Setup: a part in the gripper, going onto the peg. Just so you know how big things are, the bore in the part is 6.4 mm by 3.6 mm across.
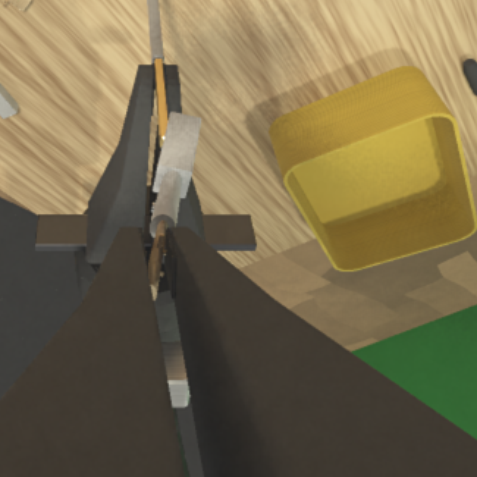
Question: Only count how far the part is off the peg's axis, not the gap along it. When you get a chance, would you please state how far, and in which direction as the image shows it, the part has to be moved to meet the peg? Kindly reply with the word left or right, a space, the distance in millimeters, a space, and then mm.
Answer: left 6.7 mm
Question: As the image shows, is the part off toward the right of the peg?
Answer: Yes
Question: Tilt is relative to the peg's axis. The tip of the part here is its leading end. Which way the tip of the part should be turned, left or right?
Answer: It should be turned to the left.
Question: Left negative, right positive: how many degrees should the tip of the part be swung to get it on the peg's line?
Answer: -13°
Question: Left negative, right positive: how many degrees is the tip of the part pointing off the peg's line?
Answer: 13°
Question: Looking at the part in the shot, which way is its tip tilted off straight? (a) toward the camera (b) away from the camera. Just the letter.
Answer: b
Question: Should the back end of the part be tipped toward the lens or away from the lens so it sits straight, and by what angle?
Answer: Away from the lens, 4°
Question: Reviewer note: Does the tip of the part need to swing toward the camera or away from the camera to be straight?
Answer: The tip needs to swing 4° toward the camera.
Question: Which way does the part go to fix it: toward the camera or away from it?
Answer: Away from the camera, 8.4 mm.
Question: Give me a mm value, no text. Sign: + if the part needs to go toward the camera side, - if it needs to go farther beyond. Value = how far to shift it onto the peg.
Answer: -8.4
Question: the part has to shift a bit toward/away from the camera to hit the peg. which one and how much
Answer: away, 8.4 mm
